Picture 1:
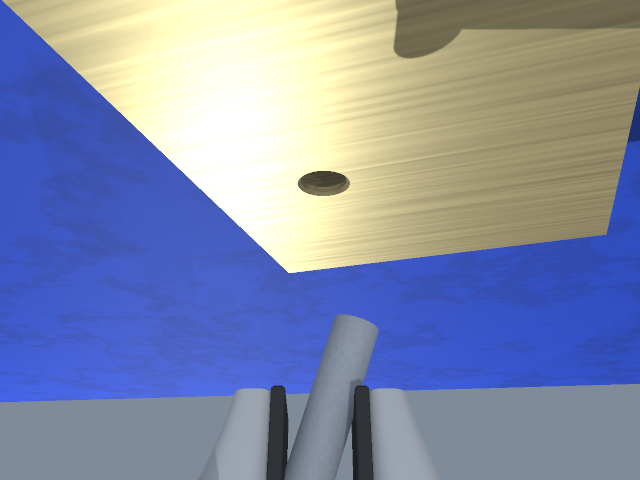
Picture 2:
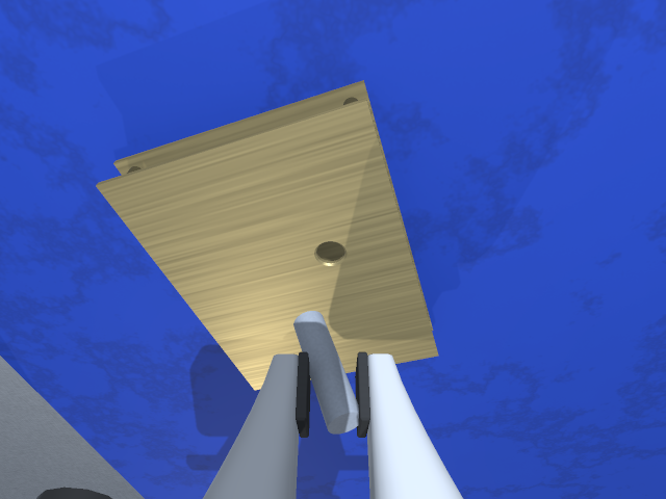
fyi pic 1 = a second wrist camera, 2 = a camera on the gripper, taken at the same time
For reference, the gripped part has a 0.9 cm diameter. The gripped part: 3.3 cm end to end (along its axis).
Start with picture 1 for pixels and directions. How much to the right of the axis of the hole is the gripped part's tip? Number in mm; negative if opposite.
6.2

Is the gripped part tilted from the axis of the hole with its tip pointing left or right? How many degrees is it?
18° right

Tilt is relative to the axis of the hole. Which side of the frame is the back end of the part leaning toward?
Left

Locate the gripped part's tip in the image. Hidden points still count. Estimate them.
(356, 323)

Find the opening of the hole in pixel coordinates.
(323, 183)

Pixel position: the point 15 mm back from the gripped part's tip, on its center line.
(333, 397)

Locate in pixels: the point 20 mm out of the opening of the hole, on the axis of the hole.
(324, 270)

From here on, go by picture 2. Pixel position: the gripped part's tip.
(308, 321)

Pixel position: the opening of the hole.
(330, 253)

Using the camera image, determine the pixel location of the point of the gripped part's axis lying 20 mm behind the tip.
(328, 377)

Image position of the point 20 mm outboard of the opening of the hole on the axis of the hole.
(330, 295)

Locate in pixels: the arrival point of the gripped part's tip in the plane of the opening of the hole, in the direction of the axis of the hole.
(312, 253)

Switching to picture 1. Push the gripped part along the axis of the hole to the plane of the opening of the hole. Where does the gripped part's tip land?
(352, 184)

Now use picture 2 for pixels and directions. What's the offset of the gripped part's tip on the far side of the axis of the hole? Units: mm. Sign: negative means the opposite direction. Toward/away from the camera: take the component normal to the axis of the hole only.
0.0

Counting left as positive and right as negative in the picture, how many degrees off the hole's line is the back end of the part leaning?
-18°

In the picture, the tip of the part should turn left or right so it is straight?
right
